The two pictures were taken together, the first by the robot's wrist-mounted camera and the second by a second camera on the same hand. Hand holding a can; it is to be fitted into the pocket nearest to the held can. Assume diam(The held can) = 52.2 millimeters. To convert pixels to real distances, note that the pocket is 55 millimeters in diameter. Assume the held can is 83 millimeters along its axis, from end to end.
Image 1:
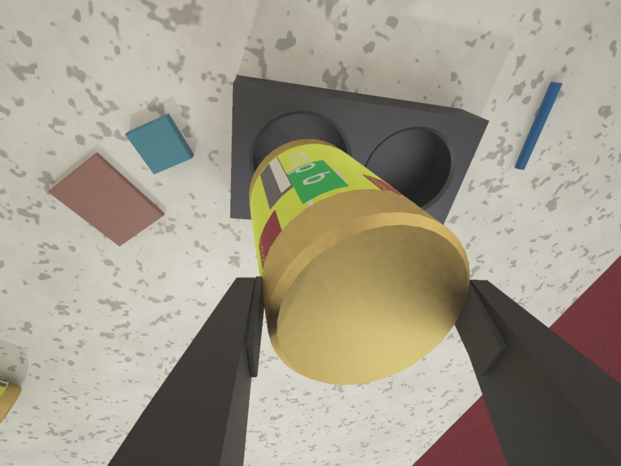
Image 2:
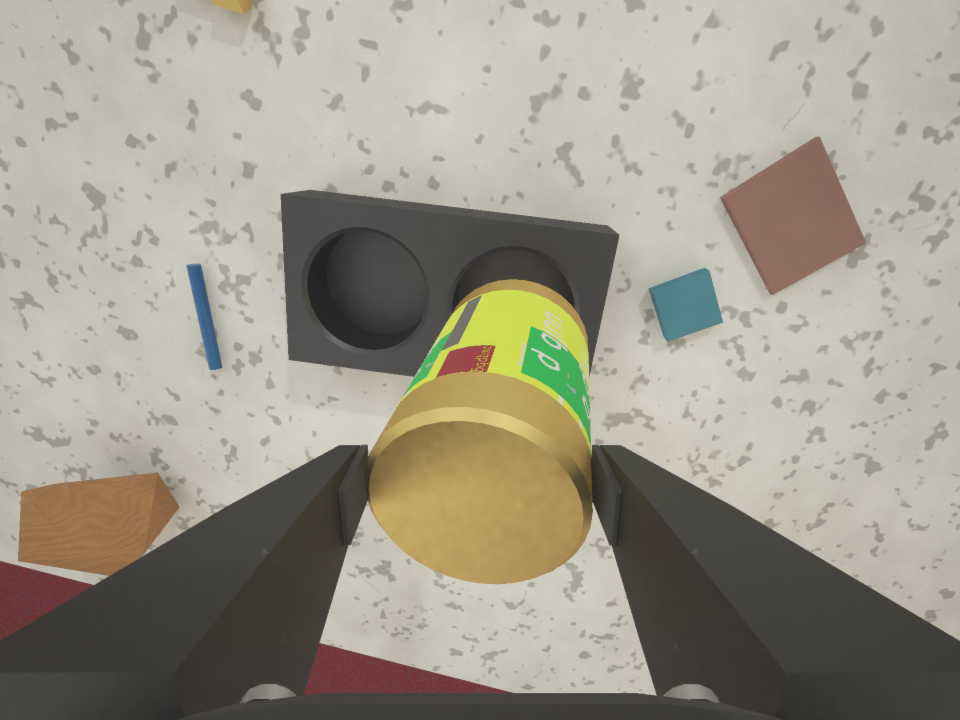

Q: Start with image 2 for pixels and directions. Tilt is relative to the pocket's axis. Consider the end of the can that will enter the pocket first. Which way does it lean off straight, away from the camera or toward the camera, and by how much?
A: Toward the camera, 6°

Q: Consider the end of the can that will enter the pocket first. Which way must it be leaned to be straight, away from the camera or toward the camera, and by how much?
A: Away from the camera, 6°

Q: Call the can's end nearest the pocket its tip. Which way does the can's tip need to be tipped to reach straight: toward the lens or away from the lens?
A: Away from the lens, by 6°.

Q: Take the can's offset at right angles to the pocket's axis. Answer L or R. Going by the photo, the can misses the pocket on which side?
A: R

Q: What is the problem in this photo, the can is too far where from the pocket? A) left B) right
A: B

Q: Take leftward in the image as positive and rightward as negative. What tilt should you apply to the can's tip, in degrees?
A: 5°

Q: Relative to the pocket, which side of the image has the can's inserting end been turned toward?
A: Right
